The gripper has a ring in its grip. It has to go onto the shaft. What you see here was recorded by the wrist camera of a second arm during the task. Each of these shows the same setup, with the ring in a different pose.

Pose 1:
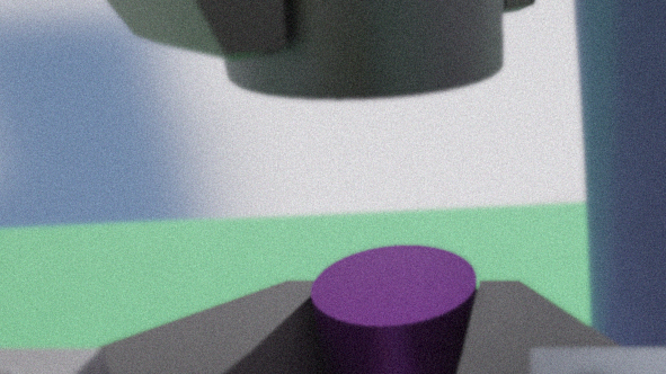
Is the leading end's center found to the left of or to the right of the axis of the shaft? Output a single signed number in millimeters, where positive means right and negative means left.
0.0
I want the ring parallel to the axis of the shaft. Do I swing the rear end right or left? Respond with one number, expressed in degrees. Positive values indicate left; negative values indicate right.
0.0
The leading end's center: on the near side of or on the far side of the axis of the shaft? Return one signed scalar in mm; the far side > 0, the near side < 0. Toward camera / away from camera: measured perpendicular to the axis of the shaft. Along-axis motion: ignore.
0.0
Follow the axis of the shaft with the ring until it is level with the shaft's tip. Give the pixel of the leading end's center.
(395, 280)

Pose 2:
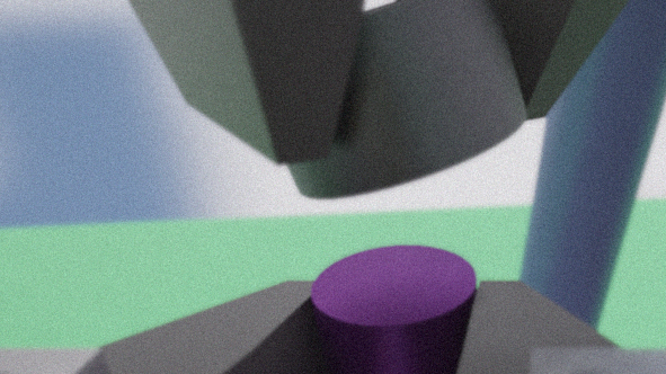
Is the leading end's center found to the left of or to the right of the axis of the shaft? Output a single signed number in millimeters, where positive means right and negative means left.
4.2
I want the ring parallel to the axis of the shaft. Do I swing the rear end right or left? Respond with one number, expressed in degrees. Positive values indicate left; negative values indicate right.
-14.8
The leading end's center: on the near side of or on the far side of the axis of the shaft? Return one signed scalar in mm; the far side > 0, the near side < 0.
3.6
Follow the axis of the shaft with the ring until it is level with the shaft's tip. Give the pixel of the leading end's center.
(423, 266)
